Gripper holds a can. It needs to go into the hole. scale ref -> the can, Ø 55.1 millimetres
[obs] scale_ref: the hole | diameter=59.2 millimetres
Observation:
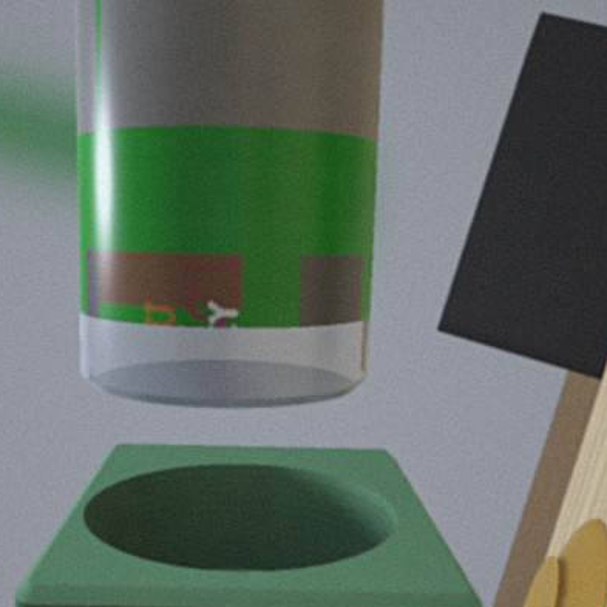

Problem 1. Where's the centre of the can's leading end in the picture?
[224, 380]

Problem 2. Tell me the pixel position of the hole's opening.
[240, 507]

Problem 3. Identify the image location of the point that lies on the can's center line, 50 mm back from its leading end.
[228, 115]

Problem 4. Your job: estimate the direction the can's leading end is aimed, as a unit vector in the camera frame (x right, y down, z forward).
[-0.02, 0.99, 0.17]

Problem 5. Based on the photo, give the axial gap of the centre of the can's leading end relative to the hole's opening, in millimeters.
23.3 mm

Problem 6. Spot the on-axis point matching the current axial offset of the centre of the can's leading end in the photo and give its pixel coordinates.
[242, 388]

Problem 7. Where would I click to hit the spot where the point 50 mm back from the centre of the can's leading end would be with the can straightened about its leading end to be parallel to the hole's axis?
[228, 115]

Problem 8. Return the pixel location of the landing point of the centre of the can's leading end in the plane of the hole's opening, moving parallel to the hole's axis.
[223, 493]

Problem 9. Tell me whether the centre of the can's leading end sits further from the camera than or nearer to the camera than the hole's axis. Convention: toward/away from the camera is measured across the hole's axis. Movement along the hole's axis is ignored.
Further

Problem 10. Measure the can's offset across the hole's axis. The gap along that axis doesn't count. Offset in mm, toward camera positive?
-8.1 mm

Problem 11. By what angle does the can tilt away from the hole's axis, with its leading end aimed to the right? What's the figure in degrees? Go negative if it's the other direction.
0

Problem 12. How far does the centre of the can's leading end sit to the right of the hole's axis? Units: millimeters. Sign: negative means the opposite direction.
-3.5

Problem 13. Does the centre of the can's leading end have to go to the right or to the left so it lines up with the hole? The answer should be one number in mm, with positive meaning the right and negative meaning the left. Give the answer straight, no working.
3.5
